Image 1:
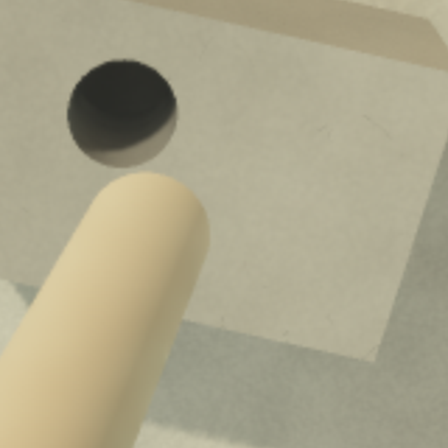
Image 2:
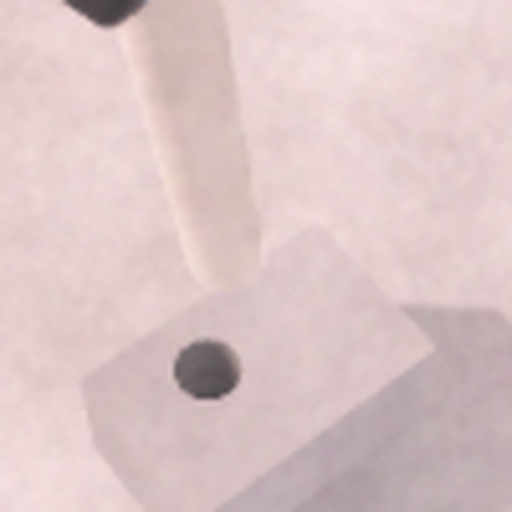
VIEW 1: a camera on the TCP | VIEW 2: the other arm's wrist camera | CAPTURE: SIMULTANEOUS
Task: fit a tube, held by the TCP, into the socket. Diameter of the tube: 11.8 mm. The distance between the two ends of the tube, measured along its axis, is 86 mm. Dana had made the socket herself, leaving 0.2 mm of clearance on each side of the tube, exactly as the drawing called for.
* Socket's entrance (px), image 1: [122, 114]
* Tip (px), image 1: [147, 234]
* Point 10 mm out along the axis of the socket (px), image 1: [121, 137]
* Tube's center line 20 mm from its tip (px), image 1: [111, 307]
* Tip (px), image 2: [225, 256]
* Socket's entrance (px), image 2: [208, 369]
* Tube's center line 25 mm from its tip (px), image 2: [208, 180]
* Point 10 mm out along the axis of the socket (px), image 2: [207, 343]
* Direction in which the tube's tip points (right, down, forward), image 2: [0.07, 0.34, 0.94]
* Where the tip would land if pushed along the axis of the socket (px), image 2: [226, 365]
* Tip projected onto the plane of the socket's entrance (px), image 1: [146, 132]
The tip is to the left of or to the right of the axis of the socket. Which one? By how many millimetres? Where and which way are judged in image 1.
Right, 3 mm
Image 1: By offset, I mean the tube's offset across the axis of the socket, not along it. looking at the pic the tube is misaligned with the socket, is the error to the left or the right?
to the right
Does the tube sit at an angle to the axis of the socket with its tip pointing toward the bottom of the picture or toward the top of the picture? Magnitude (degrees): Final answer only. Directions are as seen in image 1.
Up, 0.6 degrees
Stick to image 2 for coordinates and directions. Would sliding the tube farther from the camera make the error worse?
Yes
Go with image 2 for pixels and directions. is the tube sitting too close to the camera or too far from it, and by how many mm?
too far from the camera, 1 mm
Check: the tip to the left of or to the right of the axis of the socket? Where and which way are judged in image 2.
Right
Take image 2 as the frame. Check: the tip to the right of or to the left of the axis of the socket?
Right
